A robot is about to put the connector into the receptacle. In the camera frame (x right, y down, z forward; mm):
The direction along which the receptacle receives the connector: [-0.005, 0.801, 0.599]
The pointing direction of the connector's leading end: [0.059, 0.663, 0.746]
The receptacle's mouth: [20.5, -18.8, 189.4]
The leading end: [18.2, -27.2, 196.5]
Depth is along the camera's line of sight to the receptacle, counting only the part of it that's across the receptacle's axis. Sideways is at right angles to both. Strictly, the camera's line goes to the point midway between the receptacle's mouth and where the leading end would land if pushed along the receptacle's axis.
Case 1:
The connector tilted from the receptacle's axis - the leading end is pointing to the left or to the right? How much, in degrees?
2° right

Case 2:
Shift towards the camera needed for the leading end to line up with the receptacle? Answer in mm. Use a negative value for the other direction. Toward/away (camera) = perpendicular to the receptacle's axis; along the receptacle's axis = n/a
10.4

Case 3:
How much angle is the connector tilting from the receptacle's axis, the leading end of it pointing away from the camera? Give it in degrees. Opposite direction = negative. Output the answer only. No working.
12

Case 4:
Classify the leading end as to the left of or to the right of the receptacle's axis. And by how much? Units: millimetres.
3.6 mm left
